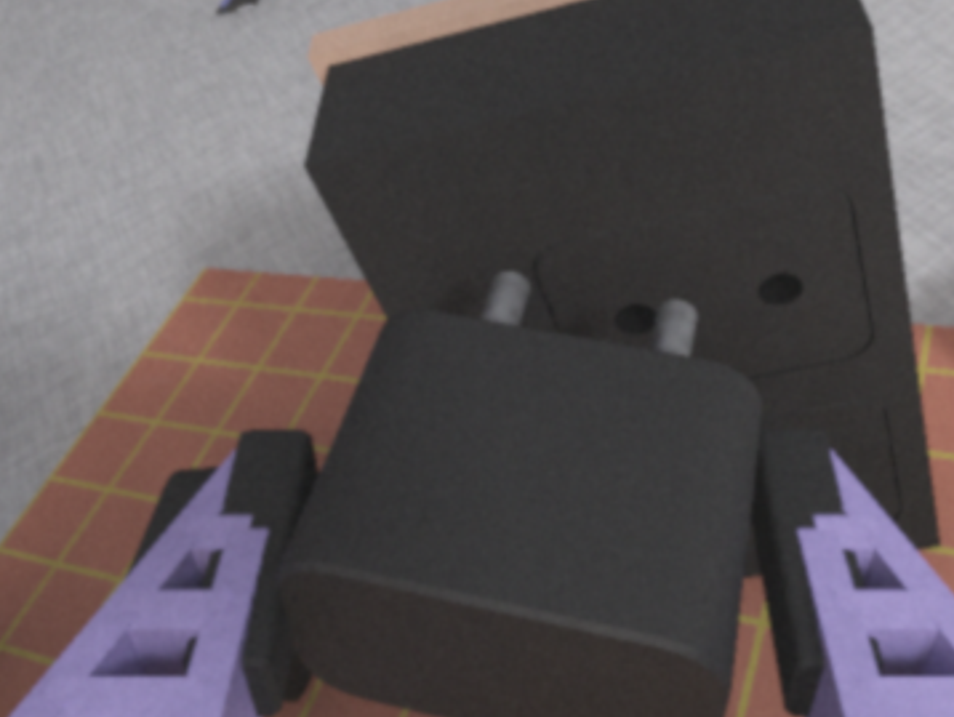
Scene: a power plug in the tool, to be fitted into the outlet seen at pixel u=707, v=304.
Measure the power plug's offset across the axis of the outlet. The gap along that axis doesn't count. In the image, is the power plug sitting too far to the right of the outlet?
No

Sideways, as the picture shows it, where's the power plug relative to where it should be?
Too far left

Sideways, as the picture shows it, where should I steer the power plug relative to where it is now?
Further right

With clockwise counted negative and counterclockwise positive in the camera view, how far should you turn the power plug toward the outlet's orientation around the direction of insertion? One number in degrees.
+16.6°

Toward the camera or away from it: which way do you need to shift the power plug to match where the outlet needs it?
Away

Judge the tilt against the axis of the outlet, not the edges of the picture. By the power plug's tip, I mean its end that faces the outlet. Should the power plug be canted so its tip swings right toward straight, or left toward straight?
Left

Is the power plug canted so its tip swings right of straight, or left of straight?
Right

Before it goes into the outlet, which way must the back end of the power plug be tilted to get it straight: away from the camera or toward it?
The back end must be tilted 1.9° toward the camera.

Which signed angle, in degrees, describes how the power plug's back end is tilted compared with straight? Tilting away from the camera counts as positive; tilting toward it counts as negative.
+1.9°
